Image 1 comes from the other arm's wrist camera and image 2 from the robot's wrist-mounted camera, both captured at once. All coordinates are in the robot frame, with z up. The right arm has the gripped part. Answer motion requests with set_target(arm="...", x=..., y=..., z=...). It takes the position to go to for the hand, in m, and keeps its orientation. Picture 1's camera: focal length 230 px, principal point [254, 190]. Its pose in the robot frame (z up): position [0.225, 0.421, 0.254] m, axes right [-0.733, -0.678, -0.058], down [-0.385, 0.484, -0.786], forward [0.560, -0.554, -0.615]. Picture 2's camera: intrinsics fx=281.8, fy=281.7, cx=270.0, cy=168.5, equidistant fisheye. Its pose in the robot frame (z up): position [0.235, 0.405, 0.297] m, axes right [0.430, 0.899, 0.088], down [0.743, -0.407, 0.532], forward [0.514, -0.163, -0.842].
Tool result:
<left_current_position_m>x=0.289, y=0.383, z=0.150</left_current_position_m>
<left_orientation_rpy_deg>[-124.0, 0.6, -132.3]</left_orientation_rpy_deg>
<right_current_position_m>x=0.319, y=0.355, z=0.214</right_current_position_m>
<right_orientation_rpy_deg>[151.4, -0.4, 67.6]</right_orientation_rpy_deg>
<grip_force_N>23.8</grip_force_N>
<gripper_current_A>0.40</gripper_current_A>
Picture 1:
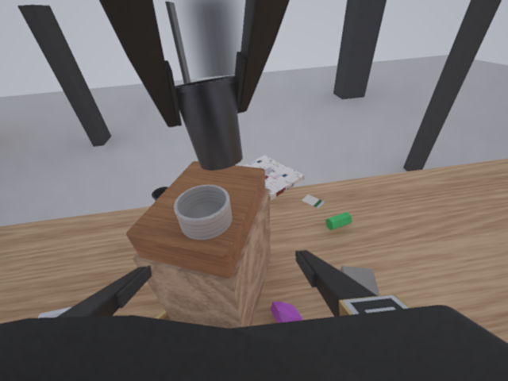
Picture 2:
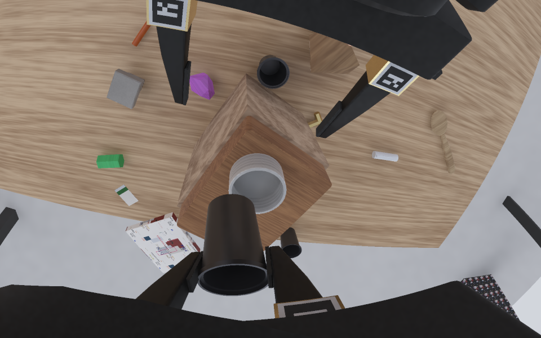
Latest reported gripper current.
0.40 A

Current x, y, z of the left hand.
x=0.289, y=0.383, z=0.150
